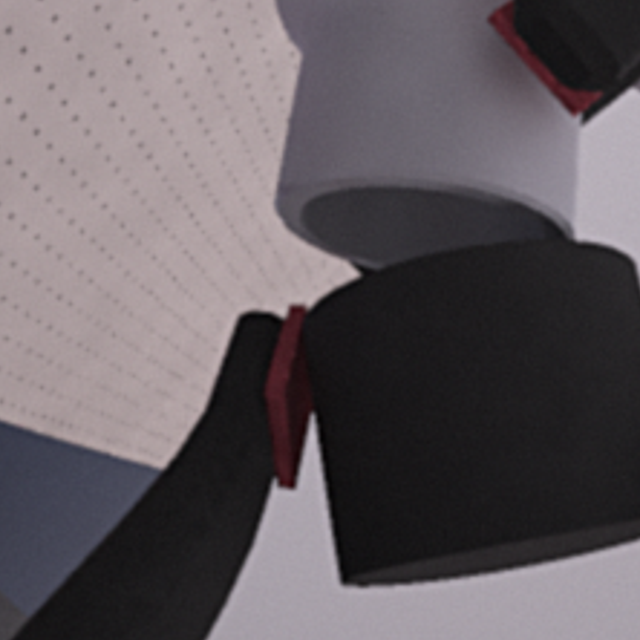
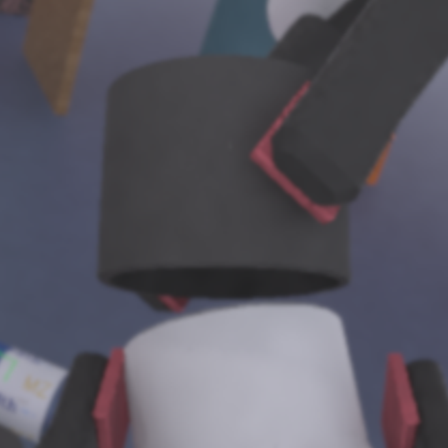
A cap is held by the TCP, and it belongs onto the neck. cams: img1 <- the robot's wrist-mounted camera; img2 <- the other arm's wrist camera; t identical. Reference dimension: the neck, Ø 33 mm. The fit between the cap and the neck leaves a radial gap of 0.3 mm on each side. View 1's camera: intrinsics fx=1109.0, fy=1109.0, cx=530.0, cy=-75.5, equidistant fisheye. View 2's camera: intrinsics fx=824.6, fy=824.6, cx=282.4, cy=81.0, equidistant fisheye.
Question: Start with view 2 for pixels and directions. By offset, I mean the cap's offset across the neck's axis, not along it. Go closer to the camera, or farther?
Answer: Farther.

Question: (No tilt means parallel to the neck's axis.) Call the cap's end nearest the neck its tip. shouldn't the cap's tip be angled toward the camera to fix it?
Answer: yes

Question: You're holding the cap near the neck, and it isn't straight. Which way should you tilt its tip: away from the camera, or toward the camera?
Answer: toward

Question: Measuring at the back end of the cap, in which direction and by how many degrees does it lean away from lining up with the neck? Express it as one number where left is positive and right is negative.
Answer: -9°
